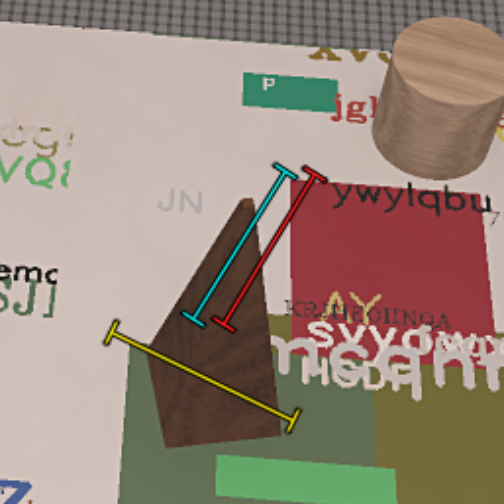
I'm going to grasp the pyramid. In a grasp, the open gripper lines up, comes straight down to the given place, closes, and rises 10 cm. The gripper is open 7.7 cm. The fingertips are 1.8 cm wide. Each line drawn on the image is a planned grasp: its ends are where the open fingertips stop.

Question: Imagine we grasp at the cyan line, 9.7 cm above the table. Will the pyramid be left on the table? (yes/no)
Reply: no
